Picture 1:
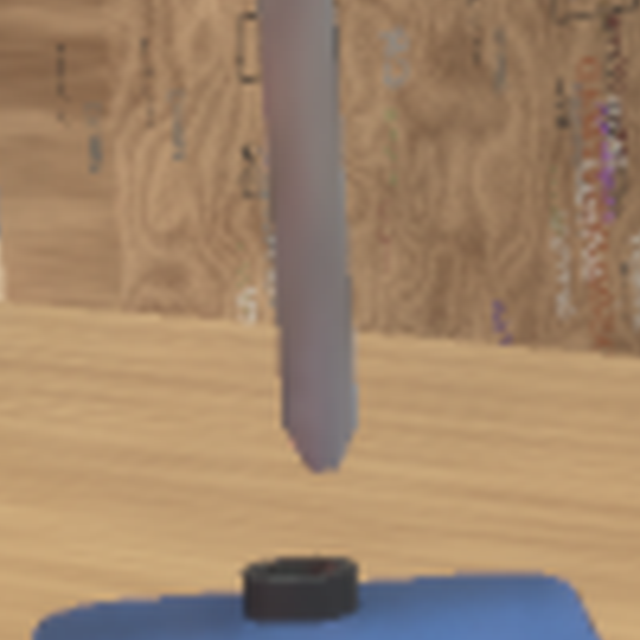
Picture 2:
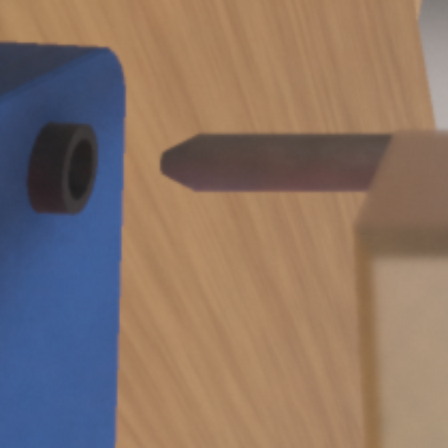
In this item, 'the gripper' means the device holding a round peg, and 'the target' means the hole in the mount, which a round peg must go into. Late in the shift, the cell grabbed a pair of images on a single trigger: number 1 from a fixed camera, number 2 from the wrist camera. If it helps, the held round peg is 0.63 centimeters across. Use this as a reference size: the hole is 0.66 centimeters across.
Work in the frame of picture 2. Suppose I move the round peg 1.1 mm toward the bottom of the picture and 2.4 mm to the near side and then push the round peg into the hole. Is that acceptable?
No. Tilt the round peg's tail end 3° toward the bottom of the picture, pivoting on its tip. Then make that move, and guide it straight in.
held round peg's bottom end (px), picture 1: [323, 469]
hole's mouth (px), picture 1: [299, 568]
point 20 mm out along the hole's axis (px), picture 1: [283, 331]
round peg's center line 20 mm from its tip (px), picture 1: [309, 230]
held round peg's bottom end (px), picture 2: [164, 162]
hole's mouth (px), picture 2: [80, 169]
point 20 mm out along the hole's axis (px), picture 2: [265, 178]
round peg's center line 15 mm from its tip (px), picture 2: [300, 162]
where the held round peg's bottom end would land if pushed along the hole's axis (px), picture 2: [90, 158]
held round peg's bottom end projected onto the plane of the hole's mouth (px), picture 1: [329, 564]

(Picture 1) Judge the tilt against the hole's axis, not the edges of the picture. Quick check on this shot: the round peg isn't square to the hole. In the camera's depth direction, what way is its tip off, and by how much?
Toward the camera, 3°
